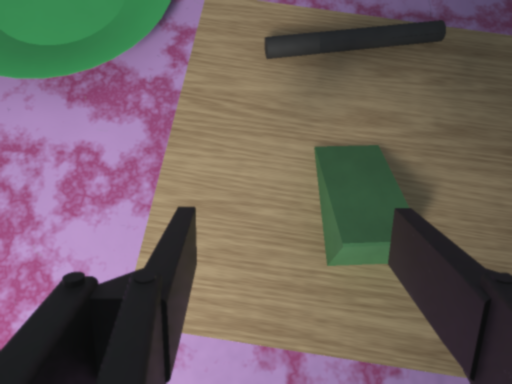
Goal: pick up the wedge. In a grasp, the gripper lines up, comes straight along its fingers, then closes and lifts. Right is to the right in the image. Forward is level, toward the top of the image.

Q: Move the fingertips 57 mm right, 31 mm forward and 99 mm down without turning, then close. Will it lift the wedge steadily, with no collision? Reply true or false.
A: true
